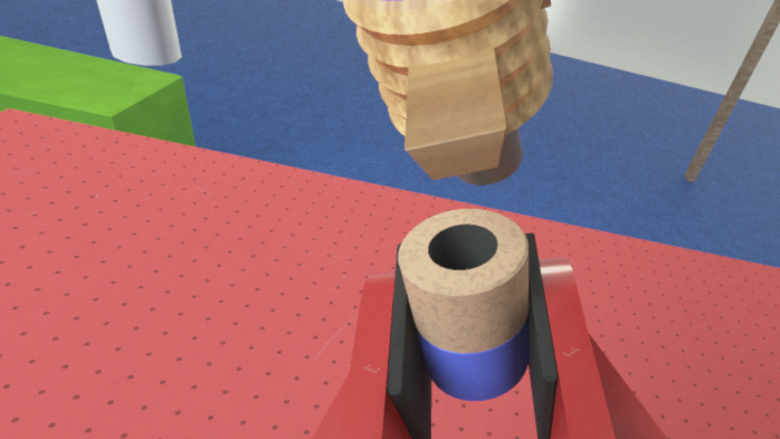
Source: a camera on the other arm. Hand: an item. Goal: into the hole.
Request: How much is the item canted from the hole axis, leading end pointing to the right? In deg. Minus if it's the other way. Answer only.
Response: +8
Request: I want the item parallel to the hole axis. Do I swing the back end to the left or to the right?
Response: right
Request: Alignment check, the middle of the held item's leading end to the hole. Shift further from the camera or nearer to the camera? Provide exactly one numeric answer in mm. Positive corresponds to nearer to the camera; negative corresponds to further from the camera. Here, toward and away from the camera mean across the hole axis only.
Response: +4.9
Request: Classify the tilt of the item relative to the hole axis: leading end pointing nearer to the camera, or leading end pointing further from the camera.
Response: further
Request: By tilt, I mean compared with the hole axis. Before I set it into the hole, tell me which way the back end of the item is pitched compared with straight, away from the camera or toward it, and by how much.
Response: Toward the camera by 8°
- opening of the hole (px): x=462, y=246
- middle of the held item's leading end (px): x=488, y=161
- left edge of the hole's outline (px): x=427, y=249
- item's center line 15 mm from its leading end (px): x=458, y=42
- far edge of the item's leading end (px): x=484, y=140
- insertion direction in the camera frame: [0.06, 0.71, 0.70]
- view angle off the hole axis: 50°
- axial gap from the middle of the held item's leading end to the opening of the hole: 8.9 mm
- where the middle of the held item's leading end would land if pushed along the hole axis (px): x=492, y=219
